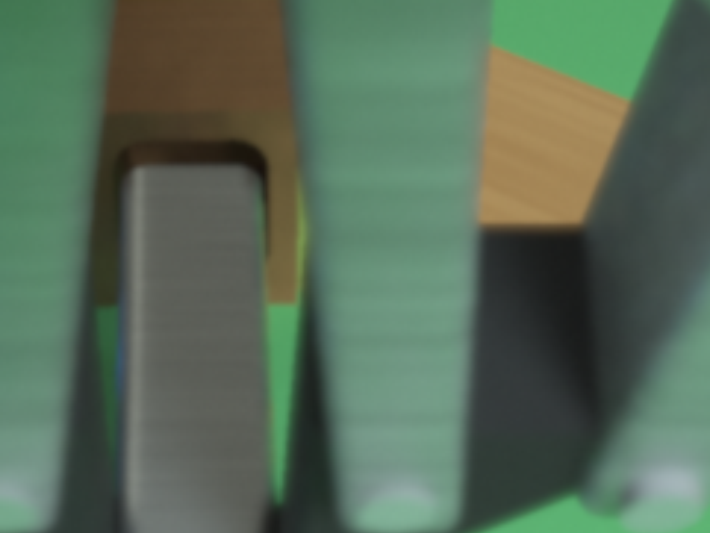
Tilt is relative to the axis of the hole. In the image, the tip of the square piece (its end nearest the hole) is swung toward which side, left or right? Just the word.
left

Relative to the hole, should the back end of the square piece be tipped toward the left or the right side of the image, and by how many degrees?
Toward the left side, 2 degrees

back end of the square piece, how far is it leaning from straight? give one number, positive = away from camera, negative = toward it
+6°

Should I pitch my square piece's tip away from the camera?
Yes.

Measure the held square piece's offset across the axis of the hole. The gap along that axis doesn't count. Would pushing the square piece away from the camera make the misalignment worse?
No

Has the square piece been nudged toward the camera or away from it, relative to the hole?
Toward it

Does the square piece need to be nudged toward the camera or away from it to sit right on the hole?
Away from it
